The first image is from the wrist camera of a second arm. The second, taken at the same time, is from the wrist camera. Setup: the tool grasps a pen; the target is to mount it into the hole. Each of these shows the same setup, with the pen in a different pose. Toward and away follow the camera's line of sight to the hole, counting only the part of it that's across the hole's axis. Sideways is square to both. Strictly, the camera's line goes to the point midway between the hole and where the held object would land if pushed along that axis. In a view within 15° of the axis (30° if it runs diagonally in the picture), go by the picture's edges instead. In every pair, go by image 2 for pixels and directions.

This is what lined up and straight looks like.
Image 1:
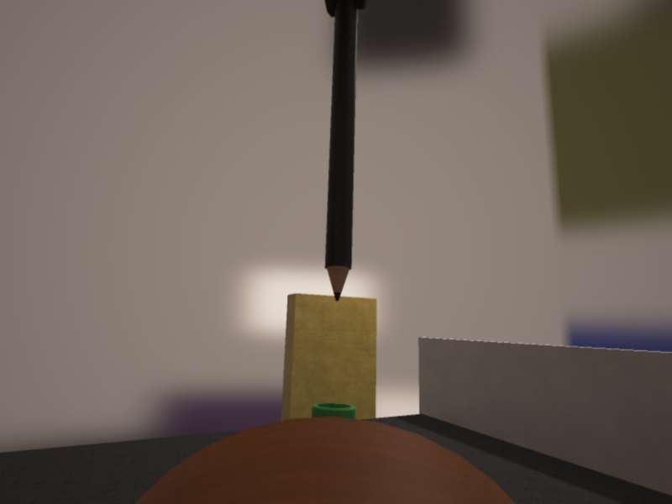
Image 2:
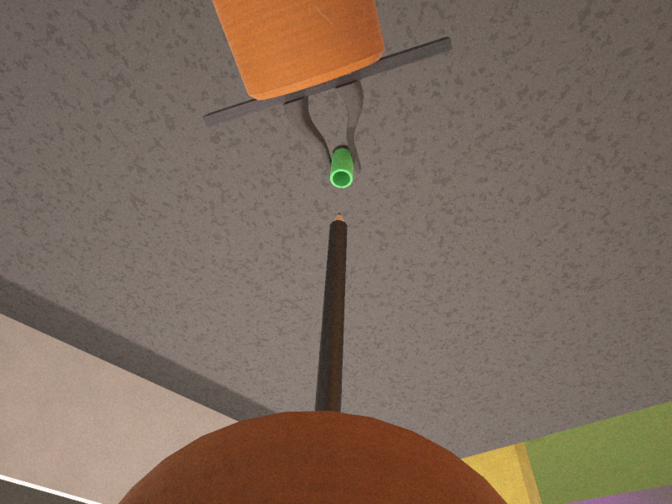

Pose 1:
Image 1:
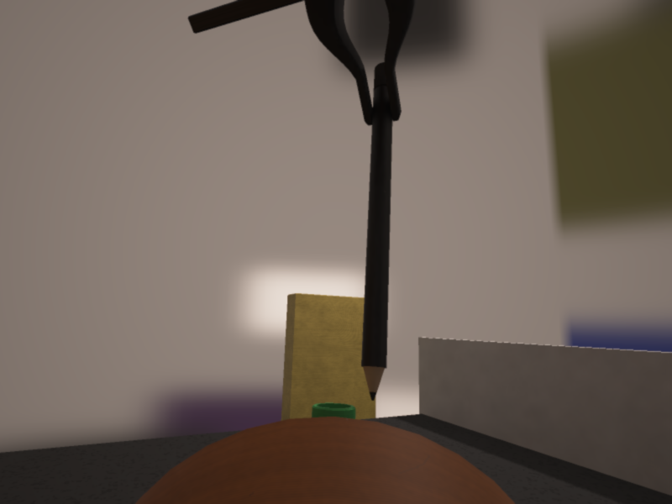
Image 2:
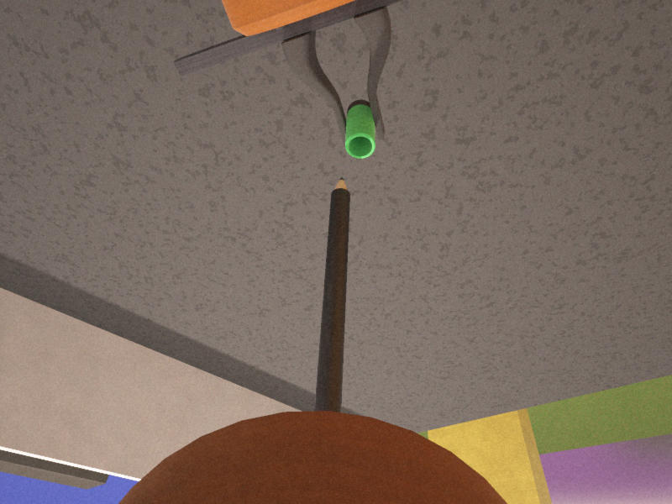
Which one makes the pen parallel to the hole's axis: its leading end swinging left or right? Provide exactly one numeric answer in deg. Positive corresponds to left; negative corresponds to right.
0
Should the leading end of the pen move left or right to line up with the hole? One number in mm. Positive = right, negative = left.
7.2
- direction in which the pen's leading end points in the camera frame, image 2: [0.05, -0.83, 0.55]

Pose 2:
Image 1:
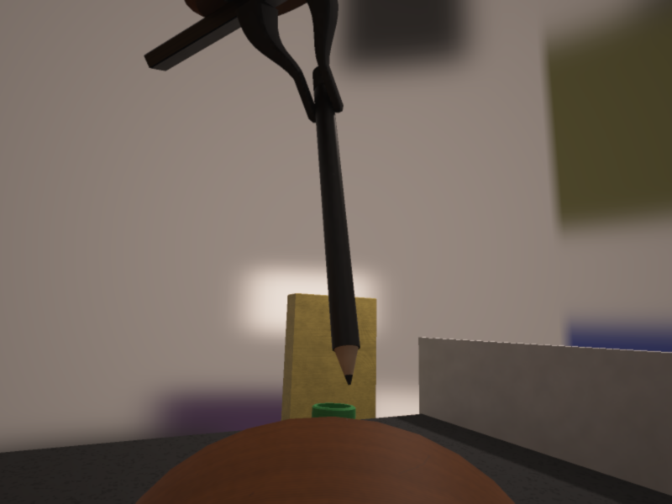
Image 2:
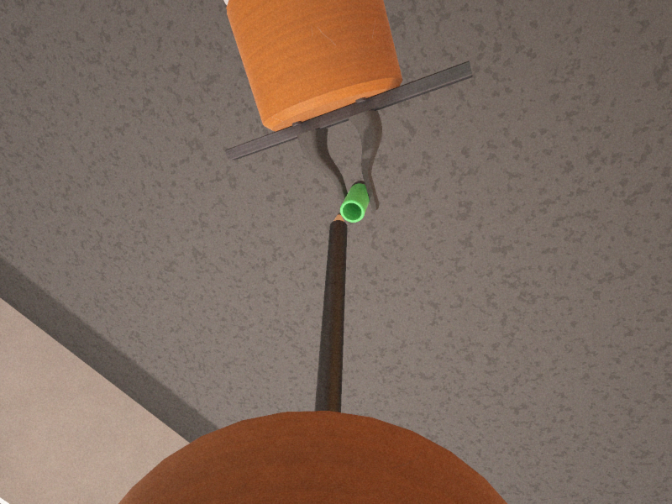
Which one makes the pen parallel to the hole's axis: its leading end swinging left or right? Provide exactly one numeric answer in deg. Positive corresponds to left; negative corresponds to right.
-15
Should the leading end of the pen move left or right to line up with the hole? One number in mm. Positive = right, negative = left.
5.1
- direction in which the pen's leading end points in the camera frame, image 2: [0.04, -0.70, 0.71]

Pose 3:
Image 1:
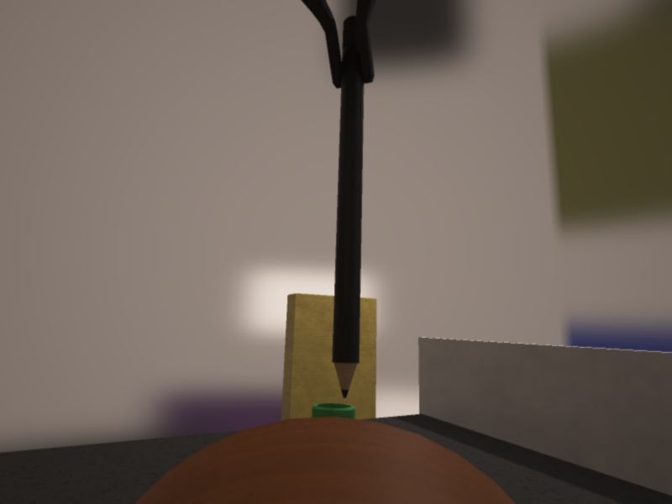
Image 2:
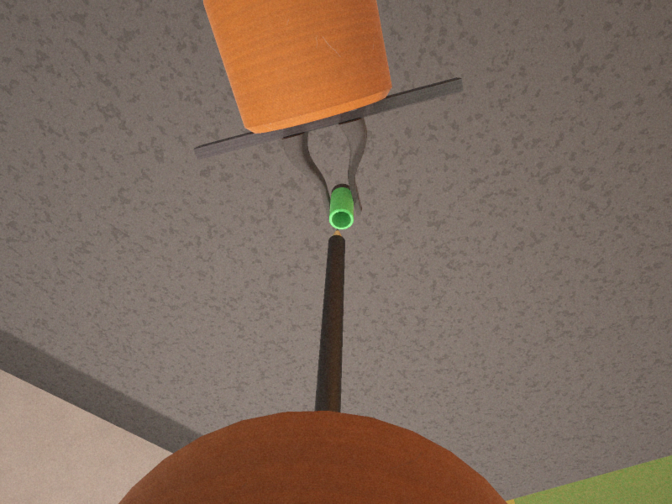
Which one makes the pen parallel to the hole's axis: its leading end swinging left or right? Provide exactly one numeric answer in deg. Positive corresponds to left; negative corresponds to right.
0
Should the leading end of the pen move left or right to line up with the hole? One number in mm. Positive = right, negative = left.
1.6
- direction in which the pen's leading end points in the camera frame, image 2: [0.04, -0.63, 0.78]

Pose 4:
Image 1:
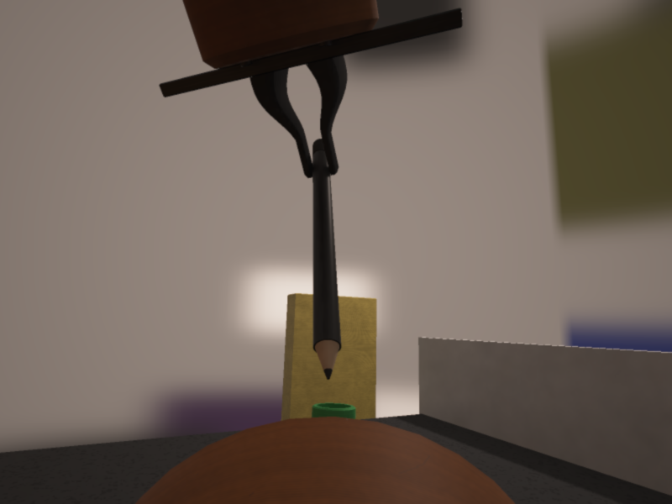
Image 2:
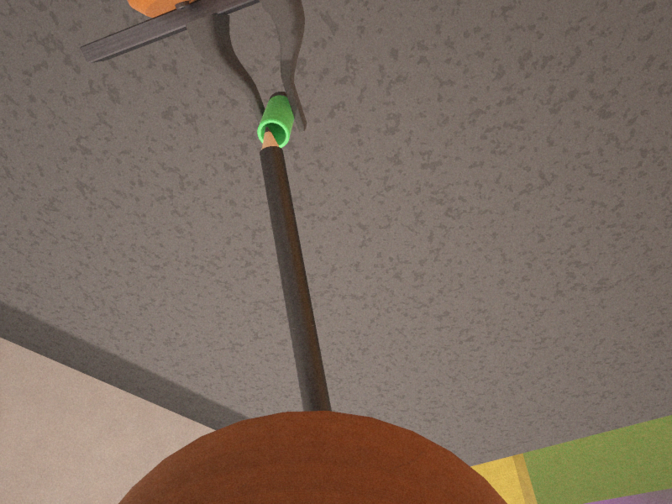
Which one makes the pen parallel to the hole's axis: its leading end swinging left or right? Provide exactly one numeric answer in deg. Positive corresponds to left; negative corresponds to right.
-25
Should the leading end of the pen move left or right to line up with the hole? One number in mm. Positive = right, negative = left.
3.0
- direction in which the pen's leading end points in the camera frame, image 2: [-0.20, -0.95, 0.25]

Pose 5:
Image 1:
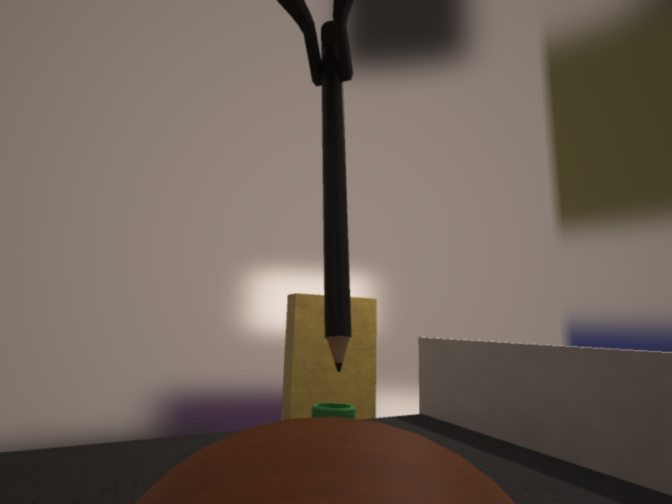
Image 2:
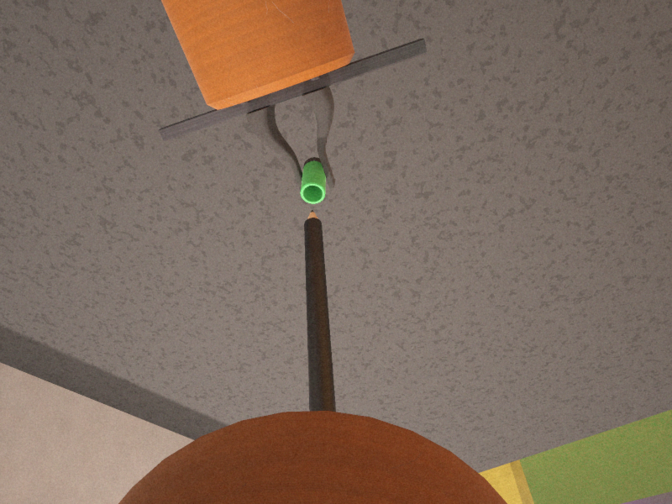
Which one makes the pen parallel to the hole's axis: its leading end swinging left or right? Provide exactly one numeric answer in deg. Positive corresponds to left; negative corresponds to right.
-5
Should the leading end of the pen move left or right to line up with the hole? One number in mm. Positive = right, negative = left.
-0.3
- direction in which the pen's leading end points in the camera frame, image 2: [-0.08, -0.71, 0.70]
